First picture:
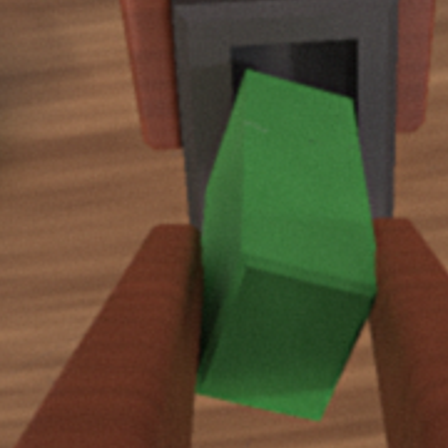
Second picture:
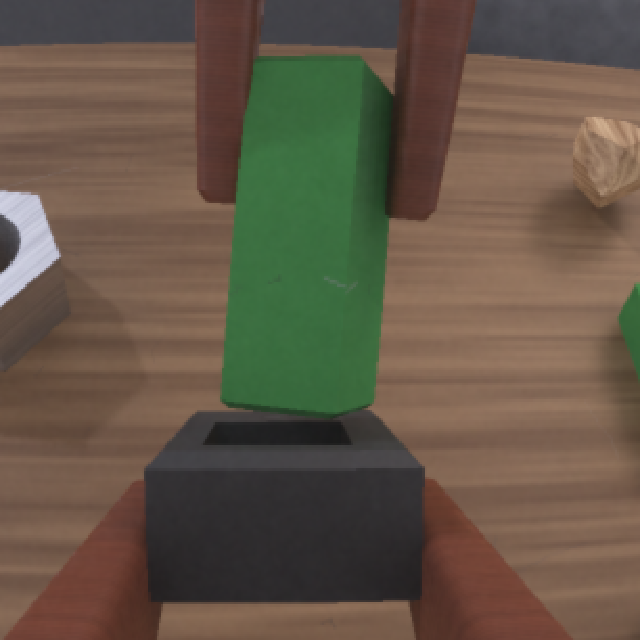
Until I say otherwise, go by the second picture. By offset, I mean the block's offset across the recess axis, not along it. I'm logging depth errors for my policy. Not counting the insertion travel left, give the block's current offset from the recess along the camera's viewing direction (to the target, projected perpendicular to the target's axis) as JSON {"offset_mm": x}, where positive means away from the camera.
{"offset_mm": 2.3}
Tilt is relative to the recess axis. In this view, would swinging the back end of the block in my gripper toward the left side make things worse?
No
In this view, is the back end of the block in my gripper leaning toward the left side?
No
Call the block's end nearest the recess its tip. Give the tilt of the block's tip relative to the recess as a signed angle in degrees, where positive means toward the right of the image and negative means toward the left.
-4.8°
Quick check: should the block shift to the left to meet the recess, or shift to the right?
It should shift to the left.
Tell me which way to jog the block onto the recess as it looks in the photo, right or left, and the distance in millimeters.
Left, 2.8 millimeters
